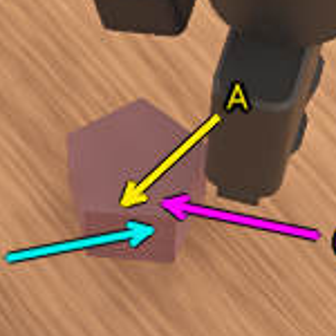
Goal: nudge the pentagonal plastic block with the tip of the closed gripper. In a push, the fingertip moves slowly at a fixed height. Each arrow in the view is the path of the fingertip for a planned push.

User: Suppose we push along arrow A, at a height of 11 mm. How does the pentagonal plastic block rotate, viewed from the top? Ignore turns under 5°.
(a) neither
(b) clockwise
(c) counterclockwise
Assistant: a
